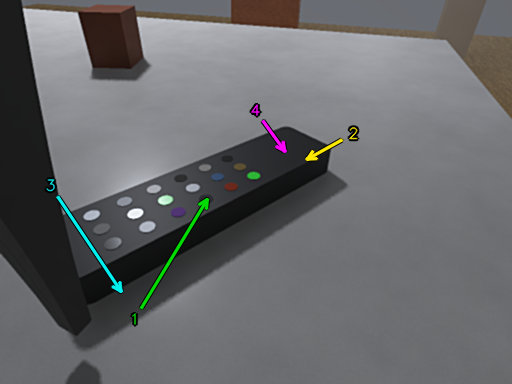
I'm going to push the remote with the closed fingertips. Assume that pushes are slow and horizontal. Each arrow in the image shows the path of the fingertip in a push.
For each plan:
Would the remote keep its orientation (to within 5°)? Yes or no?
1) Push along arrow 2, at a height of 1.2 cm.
Yes
